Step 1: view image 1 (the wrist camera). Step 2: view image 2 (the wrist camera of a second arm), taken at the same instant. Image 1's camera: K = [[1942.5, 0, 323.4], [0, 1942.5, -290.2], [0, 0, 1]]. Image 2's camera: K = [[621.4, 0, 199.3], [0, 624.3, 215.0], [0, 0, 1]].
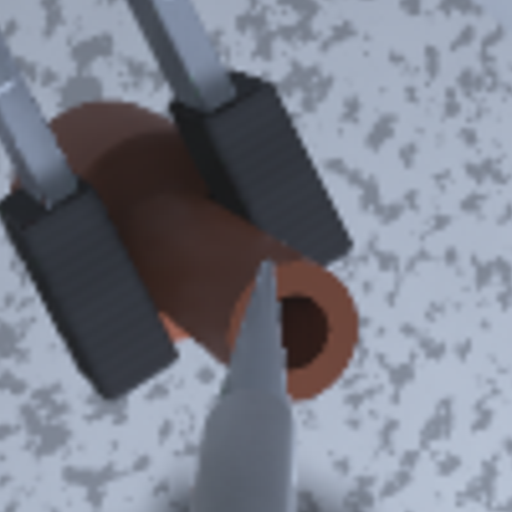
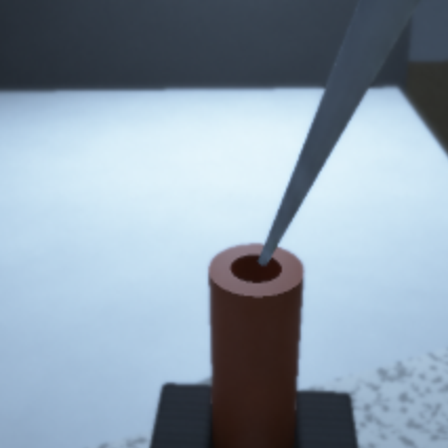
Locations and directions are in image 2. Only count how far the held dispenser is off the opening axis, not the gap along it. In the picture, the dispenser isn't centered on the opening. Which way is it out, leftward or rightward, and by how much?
Rightward, 1 mm
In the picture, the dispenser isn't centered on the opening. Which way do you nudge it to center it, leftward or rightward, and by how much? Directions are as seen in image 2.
Leftward, 1 mm
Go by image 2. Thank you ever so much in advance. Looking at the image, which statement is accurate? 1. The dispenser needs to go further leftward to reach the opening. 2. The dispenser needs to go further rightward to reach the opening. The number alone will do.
1
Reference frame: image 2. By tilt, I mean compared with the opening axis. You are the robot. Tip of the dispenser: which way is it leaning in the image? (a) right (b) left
b
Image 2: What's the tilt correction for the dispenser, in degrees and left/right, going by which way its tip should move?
19° right
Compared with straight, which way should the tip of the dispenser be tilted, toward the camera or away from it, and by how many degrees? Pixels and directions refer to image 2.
Toward the camera, 6°
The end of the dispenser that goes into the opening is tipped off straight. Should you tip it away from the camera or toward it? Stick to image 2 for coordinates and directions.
toward
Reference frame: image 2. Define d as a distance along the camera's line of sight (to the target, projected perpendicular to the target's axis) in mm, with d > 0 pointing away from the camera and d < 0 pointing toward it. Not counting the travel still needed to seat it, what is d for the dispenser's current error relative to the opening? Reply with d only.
-9
